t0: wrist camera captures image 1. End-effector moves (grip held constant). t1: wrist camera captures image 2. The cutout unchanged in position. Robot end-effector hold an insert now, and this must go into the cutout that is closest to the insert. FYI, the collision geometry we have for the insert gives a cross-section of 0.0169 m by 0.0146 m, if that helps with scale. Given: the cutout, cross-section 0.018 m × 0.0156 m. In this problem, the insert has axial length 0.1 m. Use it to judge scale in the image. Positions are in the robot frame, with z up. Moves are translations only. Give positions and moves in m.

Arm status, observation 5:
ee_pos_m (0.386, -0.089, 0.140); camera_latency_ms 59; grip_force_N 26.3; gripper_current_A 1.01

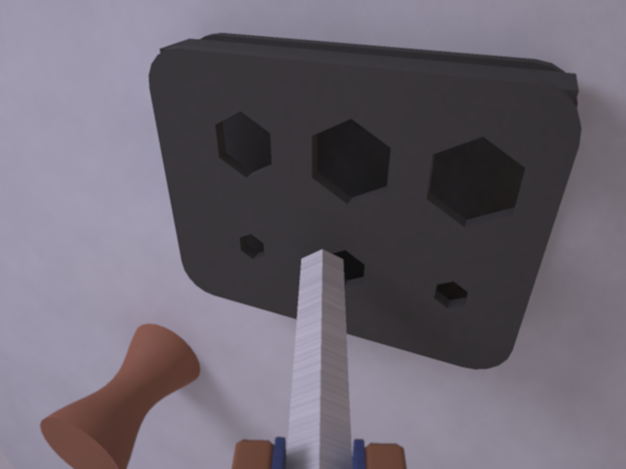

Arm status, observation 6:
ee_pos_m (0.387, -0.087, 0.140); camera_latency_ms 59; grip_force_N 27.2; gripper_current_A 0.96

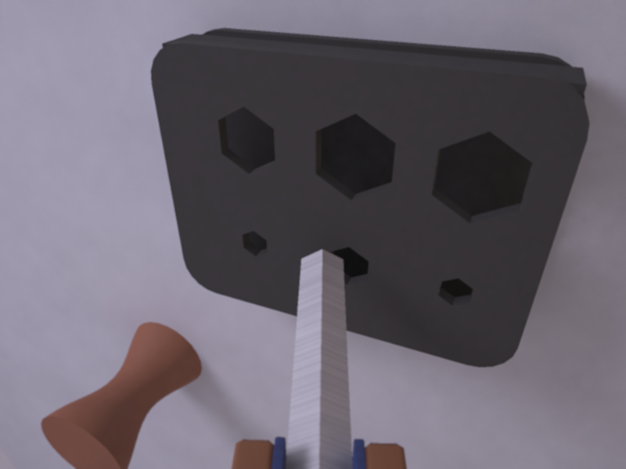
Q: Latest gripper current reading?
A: 0.96 A
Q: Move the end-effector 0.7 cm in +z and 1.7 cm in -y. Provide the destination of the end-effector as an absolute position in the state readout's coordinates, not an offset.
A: (0.387, -0.104, 0.147)
